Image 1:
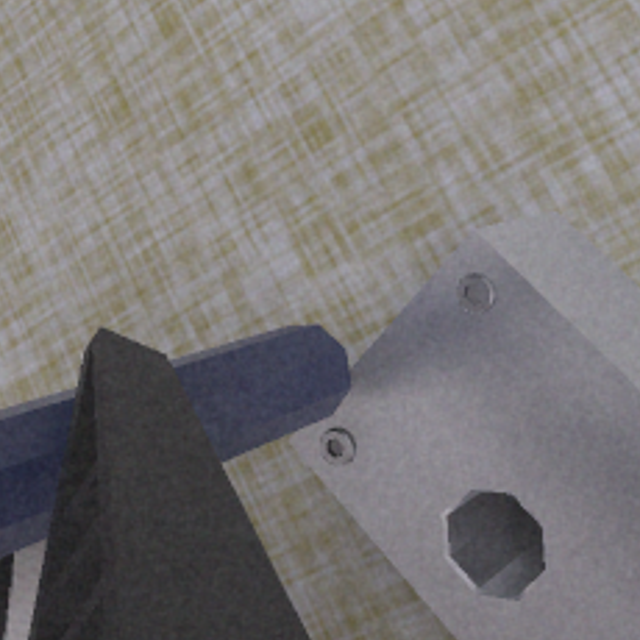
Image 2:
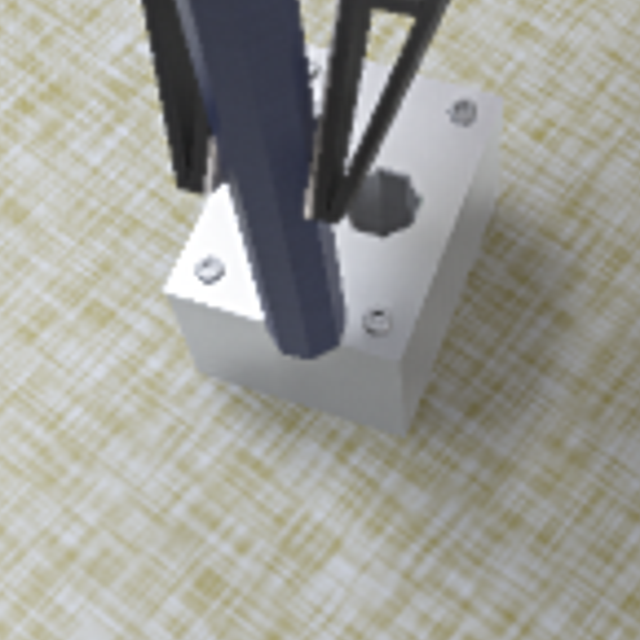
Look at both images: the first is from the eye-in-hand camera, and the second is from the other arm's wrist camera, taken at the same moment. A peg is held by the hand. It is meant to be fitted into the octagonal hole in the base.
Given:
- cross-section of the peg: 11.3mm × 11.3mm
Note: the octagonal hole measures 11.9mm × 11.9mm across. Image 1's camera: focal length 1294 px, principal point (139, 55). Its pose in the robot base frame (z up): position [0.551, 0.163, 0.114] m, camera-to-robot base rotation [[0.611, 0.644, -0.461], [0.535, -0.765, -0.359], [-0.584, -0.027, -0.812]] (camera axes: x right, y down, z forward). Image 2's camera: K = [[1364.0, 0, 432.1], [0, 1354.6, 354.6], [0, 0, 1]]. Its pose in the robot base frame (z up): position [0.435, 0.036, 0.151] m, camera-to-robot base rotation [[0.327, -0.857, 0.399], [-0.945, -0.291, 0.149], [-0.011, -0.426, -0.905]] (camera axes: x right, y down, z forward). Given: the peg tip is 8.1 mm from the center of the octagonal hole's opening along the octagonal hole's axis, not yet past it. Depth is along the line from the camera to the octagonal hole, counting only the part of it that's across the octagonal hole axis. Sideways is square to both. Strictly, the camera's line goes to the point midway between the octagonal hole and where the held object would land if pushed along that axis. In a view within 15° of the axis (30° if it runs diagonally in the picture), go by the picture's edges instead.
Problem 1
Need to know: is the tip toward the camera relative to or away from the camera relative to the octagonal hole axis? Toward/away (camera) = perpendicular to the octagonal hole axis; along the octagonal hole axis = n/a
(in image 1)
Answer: Away

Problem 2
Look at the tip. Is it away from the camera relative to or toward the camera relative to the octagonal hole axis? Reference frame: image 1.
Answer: Away
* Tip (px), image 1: (309, 370)
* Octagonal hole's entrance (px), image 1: (493, 542)
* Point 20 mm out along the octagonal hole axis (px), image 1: (426, 594)
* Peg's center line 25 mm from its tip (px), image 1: (200, 409)
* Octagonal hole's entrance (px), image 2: (381, 202)
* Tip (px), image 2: (307, 324)
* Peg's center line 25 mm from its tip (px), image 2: (289, 241)
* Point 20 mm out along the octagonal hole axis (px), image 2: (375, 132)
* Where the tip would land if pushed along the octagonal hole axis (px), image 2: (312, 347)
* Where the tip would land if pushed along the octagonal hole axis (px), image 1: (338, 359)
